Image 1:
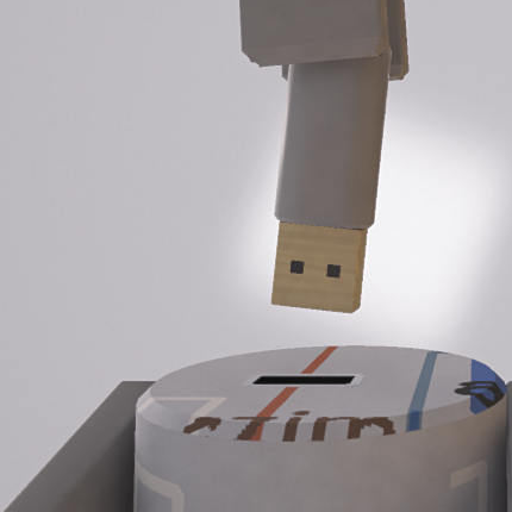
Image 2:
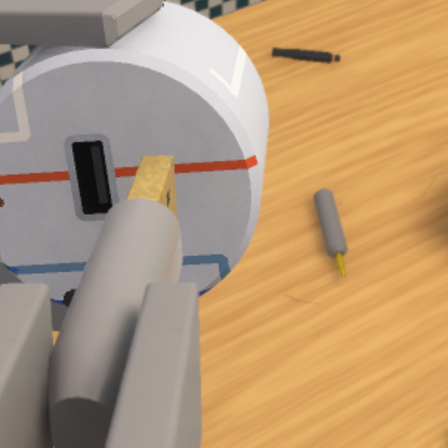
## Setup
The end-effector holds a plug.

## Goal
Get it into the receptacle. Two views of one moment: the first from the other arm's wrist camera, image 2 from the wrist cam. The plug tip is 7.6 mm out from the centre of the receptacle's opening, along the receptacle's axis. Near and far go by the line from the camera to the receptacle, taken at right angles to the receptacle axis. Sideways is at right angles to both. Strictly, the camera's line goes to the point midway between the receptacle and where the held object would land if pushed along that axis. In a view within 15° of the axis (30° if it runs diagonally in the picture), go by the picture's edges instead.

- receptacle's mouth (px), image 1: (304, 380)
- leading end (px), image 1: (315, 307)
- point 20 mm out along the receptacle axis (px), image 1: (306, 222)
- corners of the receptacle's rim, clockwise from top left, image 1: (250, 384), (261, 376), (355, 376), (349, 384)
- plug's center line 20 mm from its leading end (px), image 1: (329, 168)
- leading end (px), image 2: (160, 190)
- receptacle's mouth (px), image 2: (92, 177)
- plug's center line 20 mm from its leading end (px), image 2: (131, 280)
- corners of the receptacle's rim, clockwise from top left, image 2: (71, 142), (102, 140), (113, 212), (83, 214)
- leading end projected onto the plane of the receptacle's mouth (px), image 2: (168, 166)
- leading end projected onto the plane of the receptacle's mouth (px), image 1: (315, 361)
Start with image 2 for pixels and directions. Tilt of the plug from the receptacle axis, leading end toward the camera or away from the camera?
toward
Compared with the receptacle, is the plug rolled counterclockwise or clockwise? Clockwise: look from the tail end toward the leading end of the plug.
clockwise
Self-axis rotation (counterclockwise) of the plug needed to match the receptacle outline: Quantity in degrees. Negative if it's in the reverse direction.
4.7
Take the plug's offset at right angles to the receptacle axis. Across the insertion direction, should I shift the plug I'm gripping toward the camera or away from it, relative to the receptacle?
I should shift it away from the camera.
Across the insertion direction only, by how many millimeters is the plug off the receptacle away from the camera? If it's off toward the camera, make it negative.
-6.4 mm
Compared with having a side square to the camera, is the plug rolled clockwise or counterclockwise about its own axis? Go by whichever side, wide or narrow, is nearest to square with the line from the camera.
counterclockwise
